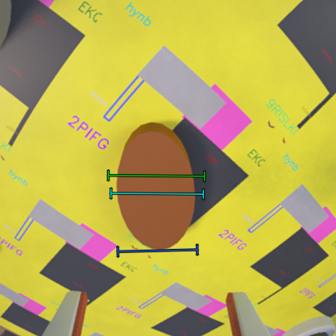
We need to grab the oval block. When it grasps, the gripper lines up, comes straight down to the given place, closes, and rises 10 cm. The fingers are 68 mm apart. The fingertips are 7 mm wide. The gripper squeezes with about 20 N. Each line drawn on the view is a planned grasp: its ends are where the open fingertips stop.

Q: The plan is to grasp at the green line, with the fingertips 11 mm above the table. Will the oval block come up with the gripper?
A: Yes
